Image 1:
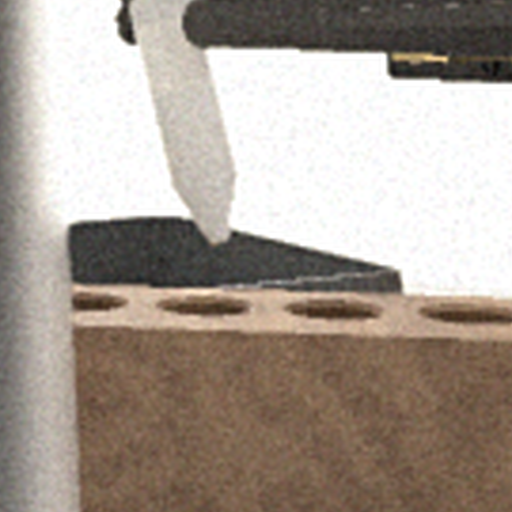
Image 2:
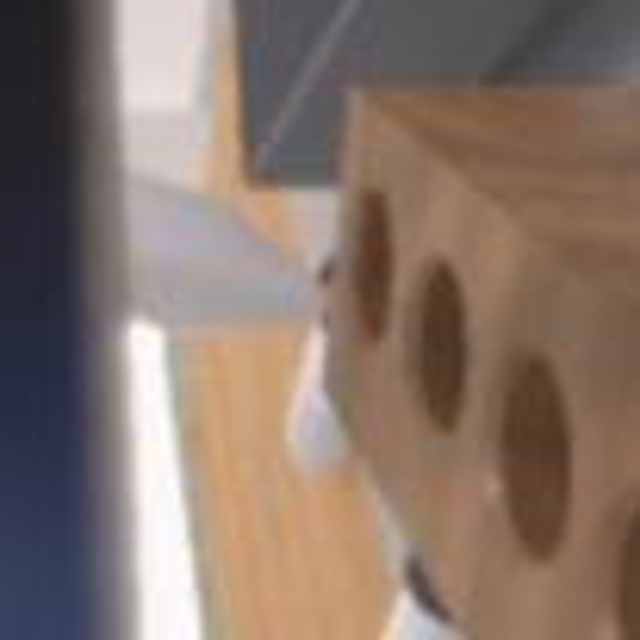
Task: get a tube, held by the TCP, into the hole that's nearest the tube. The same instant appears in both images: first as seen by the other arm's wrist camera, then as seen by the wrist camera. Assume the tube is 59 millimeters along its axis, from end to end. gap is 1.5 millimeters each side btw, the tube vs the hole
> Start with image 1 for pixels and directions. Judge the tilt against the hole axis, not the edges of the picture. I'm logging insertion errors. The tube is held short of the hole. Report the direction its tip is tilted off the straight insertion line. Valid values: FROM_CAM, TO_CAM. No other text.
TO_CAM
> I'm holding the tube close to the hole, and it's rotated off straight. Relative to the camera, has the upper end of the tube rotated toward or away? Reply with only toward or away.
away
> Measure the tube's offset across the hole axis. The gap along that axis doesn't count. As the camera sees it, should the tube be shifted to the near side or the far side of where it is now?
the near side
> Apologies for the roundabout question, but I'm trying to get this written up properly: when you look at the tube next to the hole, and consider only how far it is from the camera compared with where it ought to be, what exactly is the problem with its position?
It's too far from the camera
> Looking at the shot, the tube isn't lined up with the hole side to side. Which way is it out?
Right
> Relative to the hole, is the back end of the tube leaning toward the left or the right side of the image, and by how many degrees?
Toward the left side, 12 degrees
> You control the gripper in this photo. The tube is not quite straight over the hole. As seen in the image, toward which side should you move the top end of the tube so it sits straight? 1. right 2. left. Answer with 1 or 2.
1
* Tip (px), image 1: (219, 242)
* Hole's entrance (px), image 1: (205, 305)
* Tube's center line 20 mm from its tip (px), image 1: (195, 141)
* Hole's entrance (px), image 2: (433, 349)
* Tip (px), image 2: (323, 308)
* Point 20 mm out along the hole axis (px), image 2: (217, 349)
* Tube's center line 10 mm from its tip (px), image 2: (216, 273)
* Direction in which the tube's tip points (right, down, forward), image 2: [0.94, 0.32, -0.12]
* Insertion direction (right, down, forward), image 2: [1.00, 0.00, 0.00]
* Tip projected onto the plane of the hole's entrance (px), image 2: (448, 308)
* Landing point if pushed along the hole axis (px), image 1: (220, 301)
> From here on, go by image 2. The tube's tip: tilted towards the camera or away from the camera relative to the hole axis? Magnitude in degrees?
7° towards
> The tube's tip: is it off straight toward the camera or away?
Toward, by 7°.
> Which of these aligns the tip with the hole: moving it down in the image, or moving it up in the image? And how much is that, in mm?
3.7 mm down
